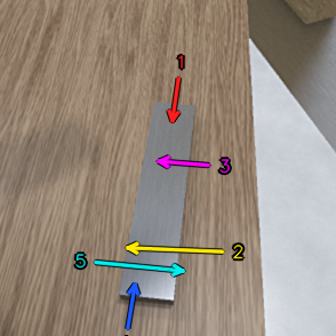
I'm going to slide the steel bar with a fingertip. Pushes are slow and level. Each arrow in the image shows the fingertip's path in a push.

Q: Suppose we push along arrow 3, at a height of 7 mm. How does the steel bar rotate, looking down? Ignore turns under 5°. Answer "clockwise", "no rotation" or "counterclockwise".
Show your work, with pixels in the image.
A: The push goes from (208, 165) to (159, 161).
In the image, it goes mostly left.
The center of mass is at (162, 190).
The push's line passes above the center of mass.
Pushing left, above the center of mass, turns it counterclockwise.
Answer: counterclockwise
